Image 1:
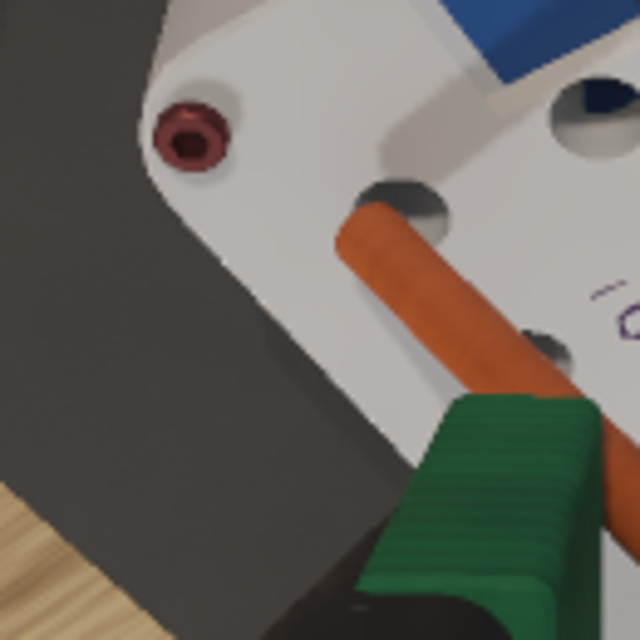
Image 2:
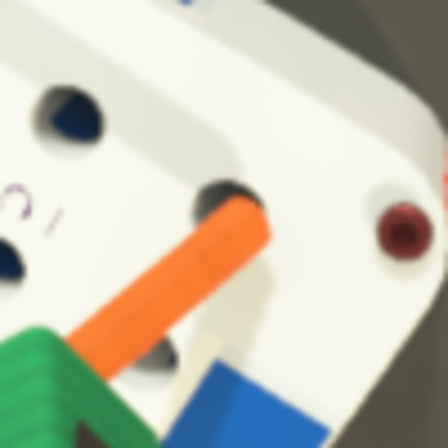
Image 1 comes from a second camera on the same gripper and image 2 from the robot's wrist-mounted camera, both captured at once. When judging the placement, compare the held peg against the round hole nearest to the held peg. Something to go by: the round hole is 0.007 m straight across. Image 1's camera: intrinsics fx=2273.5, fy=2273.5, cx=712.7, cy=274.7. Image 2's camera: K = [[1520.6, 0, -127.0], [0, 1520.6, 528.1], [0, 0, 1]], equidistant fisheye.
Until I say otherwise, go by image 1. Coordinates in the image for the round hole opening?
(400, 218)
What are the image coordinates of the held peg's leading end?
(363, 231)
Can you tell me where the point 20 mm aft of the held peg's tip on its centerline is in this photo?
(522, 389)
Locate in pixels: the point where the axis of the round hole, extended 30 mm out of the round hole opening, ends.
(371, 527)
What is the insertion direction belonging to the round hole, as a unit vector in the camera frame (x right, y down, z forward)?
[-0.05, -0.63, 0.77]
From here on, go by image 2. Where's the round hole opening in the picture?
(228, 217)
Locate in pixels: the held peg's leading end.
(251, 221)
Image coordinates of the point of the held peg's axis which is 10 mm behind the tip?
(178, 282)
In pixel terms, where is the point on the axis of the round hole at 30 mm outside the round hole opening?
(160, 356)
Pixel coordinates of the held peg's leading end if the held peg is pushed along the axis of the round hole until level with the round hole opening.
(255, 212)
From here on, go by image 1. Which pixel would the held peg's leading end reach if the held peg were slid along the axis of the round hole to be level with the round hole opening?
(366, 211)
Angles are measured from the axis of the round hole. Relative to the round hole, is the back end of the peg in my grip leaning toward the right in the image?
Yes
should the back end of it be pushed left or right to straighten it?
left
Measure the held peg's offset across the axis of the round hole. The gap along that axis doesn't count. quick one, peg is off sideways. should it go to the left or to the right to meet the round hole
to the right
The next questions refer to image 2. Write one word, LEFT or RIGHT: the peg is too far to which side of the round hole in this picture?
RIGHT
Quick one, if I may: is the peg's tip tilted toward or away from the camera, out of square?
Toward
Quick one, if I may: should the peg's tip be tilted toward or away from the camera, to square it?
Away
